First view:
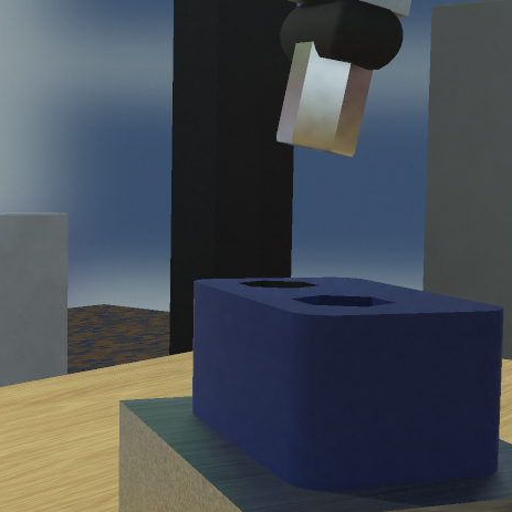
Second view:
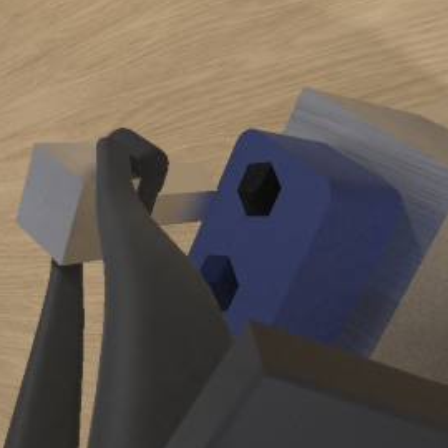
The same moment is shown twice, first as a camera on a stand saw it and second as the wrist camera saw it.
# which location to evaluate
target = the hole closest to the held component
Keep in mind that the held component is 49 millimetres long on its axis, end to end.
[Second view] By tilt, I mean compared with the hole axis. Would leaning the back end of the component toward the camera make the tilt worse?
Yes
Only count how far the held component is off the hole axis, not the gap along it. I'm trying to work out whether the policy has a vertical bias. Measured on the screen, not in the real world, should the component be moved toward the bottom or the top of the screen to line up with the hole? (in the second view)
Top
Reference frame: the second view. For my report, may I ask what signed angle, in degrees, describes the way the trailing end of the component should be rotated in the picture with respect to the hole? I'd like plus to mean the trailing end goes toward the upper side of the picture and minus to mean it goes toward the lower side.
+8°
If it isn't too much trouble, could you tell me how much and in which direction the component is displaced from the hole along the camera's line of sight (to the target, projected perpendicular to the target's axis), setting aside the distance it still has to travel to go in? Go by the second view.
7 mm toward the camera
